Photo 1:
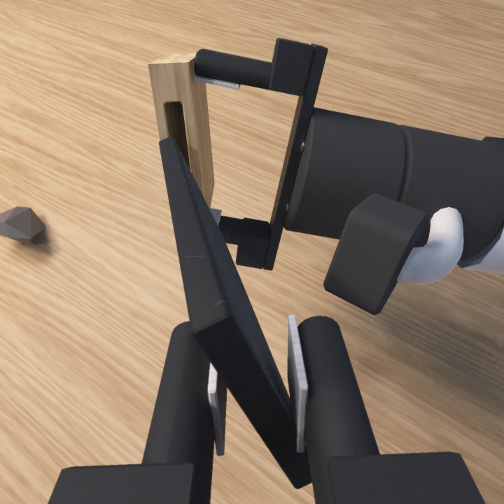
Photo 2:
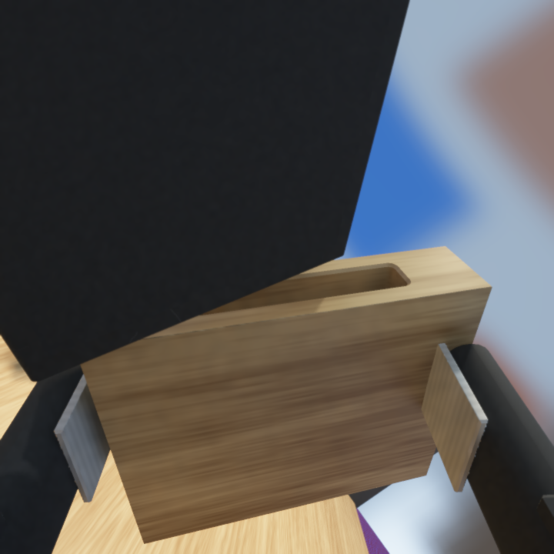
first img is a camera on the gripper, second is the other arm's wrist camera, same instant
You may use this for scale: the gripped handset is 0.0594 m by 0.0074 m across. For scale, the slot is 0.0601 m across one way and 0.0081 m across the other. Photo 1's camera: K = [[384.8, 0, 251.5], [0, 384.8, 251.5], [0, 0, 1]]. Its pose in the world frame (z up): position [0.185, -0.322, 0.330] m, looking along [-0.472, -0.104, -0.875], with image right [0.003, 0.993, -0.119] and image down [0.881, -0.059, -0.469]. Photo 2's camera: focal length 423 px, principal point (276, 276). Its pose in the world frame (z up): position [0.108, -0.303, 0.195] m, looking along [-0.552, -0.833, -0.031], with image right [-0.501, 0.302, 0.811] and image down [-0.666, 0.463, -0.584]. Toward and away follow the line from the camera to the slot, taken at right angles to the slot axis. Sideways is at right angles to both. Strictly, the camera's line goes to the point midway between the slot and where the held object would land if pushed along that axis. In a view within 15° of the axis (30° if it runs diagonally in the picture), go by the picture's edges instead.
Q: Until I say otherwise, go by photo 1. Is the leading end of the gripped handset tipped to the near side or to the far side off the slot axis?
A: far side
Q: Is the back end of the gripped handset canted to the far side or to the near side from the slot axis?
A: near side
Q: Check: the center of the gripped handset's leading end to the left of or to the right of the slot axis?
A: right
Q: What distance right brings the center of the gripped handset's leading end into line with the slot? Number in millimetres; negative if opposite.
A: -9.7
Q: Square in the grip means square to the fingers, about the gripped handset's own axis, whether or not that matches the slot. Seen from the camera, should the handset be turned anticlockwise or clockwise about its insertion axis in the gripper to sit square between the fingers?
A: Clockwise
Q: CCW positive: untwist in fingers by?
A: -19°
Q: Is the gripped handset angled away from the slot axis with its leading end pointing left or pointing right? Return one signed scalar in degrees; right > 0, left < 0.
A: -11
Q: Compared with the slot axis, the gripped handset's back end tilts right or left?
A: right
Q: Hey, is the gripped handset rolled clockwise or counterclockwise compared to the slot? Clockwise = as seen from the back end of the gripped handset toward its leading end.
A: counterclockwise
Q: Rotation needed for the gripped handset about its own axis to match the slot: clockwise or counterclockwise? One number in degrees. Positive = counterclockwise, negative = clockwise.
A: -19
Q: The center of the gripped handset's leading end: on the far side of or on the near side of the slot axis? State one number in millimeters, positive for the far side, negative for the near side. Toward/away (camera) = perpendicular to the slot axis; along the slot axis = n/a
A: 8.9
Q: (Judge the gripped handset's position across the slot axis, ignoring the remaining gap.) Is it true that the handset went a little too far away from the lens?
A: Yes
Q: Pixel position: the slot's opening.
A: (181, 167)
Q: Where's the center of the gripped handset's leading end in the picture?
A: (193, 193)
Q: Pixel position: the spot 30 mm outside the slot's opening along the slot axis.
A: (171, 190)
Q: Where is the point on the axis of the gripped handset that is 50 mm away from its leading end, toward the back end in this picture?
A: (208, 239)
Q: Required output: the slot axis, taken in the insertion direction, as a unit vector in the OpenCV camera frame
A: [-0.02, -0.51, 0.86]
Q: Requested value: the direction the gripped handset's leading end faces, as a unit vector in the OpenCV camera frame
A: [-0.25, -0.48, 0.84]
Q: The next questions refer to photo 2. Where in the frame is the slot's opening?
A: (265, 291)
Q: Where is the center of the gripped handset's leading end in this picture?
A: (205, 296)
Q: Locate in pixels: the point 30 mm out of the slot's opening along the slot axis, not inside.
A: (263, 142)
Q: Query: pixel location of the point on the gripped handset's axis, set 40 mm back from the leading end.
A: (189, 63)
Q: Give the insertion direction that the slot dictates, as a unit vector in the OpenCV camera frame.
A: [0.00, 0.83, 0.56]
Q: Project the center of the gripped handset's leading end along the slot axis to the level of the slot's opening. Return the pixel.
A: (208, 316)
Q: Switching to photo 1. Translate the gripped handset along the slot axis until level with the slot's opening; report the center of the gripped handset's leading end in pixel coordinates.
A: (194, 190)
